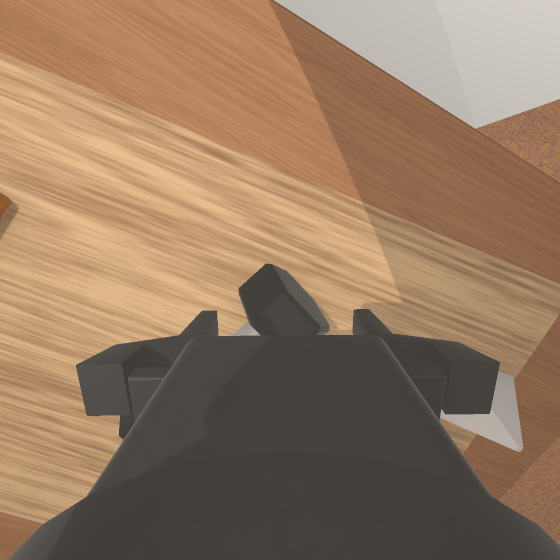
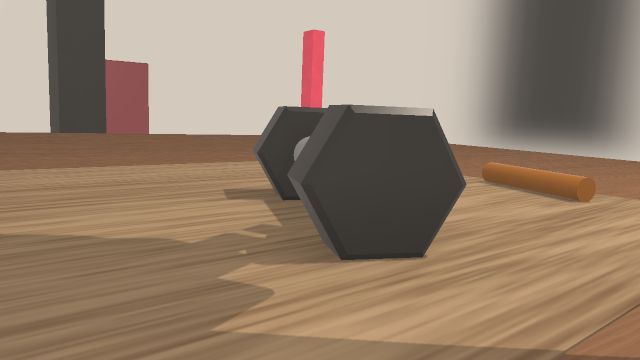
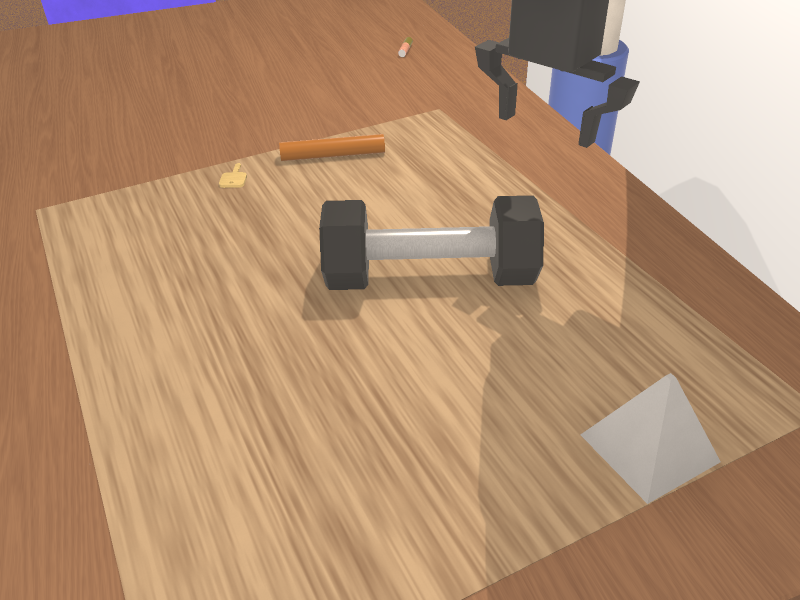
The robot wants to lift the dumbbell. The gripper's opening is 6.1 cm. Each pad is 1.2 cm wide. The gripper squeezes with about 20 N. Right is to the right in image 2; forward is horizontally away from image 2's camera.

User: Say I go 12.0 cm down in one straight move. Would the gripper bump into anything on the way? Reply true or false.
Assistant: true
